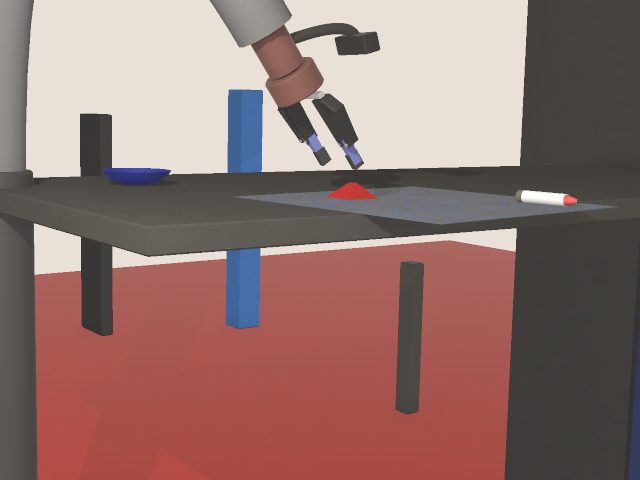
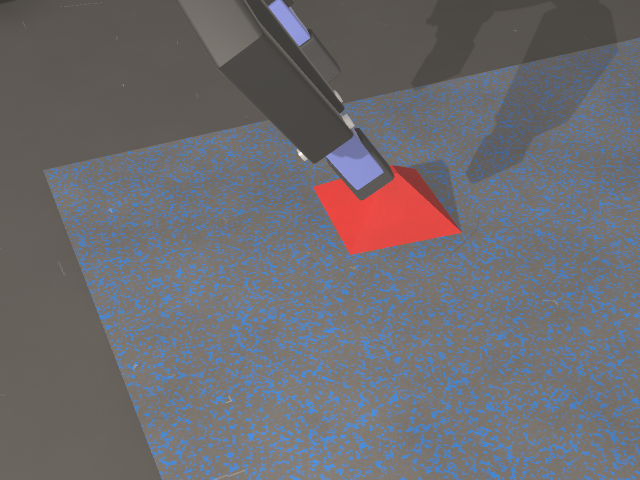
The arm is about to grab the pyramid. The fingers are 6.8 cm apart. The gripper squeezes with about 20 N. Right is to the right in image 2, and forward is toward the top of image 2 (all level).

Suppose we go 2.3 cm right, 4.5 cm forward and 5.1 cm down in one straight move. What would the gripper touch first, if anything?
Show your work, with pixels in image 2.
Path of the gripper's tip: (347, 126) to (391, 170)
Height above the table: 4.2 cm to -0.8 cm
After 4.0 cm, a finger hits the pyramid at (382, 208).
Answer: The pyramid
